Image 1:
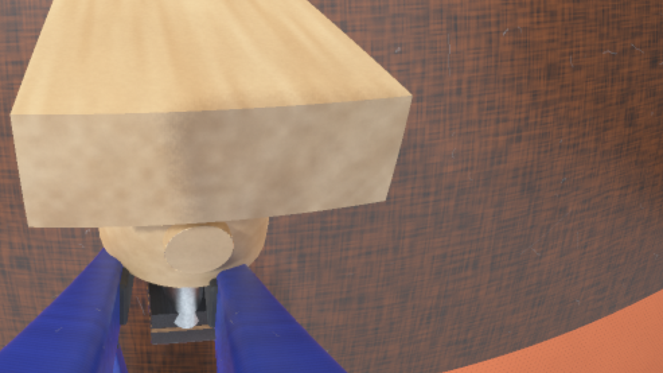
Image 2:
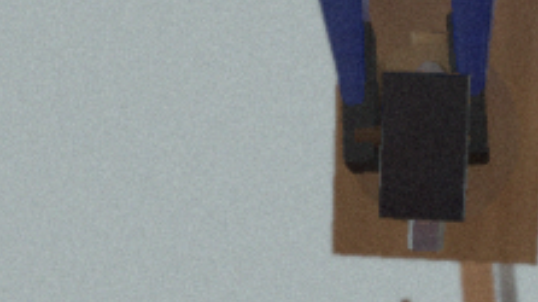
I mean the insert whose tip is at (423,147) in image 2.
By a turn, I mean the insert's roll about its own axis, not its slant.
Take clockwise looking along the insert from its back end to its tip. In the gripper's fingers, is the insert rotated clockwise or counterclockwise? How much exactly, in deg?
6° counterclockwise
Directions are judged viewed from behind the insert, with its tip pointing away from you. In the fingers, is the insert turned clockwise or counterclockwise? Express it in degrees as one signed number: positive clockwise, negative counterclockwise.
-6
